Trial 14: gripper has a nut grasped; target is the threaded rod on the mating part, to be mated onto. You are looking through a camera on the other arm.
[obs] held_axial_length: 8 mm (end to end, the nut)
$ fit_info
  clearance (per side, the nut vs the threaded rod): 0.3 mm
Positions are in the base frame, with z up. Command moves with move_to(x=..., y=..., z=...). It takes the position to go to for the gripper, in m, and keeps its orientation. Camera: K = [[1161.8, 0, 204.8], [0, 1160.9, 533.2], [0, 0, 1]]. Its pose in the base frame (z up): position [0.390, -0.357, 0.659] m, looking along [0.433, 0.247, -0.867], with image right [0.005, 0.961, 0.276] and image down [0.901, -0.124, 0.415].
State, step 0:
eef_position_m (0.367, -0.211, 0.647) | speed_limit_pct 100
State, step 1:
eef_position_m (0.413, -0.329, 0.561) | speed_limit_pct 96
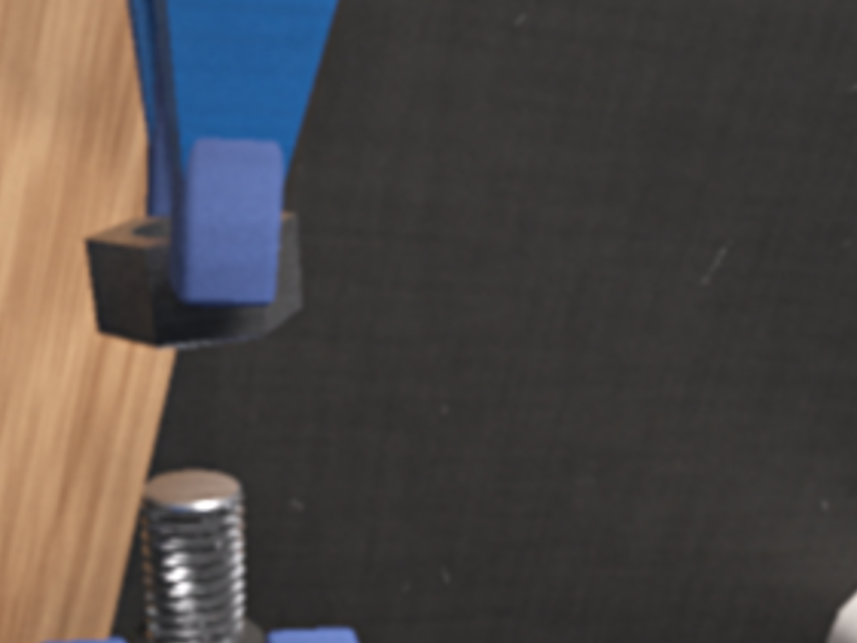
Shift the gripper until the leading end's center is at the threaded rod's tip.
move_to(x=0.430, y=-0.329, z=0.559)

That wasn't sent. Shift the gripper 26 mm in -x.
move_to(x=0.387, y=-0.329, z=0.561)
